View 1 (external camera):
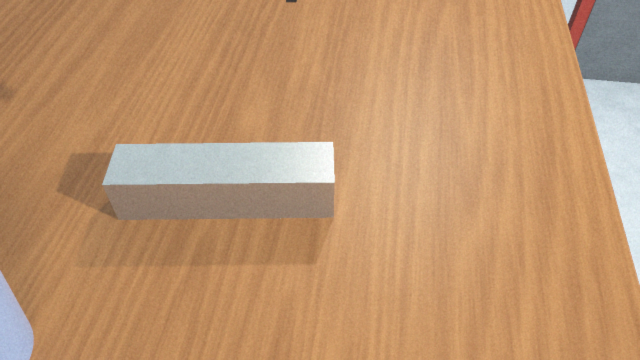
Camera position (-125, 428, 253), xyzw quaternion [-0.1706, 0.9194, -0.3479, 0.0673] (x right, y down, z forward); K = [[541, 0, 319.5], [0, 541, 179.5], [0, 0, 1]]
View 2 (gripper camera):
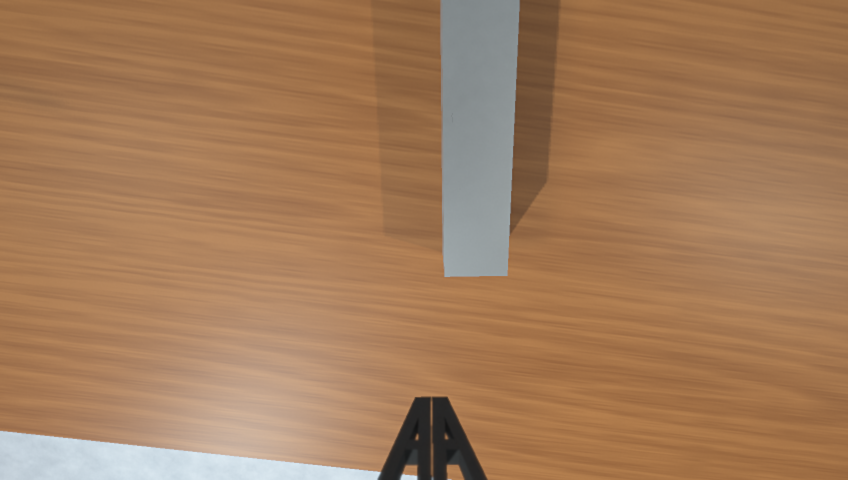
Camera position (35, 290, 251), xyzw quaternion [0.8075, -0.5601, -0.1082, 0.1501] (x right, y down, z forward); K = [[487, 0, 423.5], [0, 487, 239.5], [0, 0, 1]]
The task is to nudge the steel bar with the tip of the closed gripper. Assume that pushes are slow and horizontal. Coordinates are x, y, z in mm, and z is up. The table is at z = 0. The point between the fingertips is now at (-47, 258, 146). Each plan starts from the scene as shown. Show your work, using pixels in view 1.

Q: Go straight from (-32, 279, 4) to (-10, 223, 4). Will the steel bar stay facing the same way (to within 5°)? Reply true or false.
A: Center of mass: (225, 181)
Path: (264, 243) to (269, 164)
Looking along the push, its line passes 24 mm right of the center of mass.
Pushing on the right turns it counterclockwise.
Answer: false

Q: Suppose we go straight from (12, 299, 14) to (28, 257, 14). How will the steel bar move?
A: Center of mass: (225, 181)
Path: (172, 237) to (185, 176)
Looking along the push, its line passes 25 mm left of the center of mass.
Pushing on the left turns it clockwise.
Answer: It slides, and turns clockwise by about 25° (seen from above).

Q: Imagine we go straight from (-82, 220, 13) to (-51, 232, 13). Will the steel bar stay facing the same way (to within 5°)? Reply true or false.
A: Center of mass: (225, 181)
Path: (382, 182) to (325, 183)
The line of the push goes through the center of mass.
That leaves almost no lever to turn it.
Answer: true

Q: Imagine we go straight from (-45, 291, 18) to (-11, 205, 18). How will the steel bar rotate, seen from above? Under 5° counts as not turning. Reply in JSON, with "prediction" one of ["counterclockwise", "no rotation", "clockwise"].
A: Center of mass: (225, 181)
Path: (274, 253) to (281, 130)
Looking along the push, its line passes 31 mm right of the center of mass.
Pushing on the right turns it counterclockwise.
Answer: {"prediction": "counterclockwise"}

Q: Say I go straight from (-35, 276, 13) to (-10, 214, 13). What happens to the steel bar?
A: Center of mass: (225, 181)
Path: (269, 232) to (275, 145)
Looking along the push, its line passes 28 mm right of the center of mass.
Pushing on the right turns it counterclockwise.
Answer: It slides, and turns counterclockwise by about 45° (seen from above).
